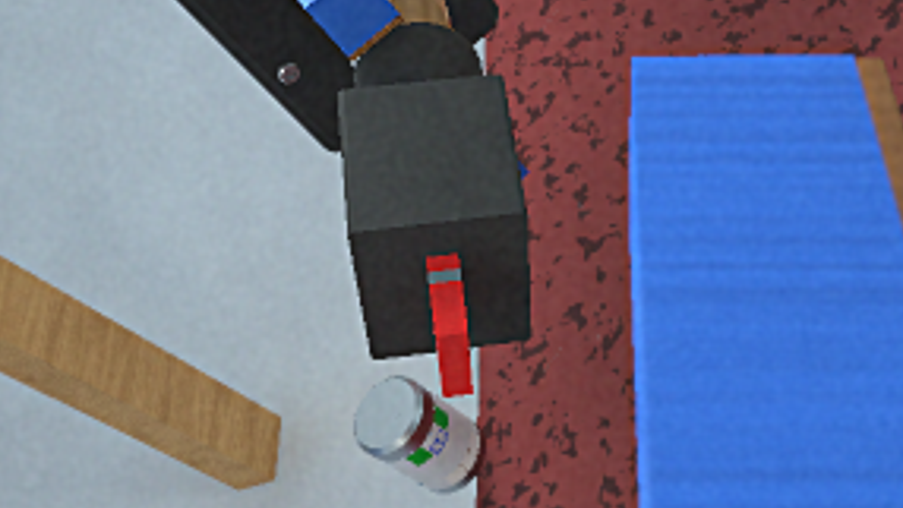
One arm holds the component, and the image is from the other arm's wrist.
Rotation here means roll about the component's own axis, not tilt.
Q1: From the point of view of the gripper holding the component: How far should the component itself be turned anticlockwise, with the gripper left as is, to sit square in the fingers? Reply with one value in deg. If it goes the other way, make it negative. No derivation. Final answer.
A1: -26

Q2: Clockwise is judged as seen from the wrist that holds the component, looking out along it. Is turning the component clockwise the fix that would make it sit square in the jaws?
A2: Yes

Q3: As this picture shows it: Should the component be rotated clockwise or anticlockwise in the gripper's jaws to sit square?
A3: Anticlockwise

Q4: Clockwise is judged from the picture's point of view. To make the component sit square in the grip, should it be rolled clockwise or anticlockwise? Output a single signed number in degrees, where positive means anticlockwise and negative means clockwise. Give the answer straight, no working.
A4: +26
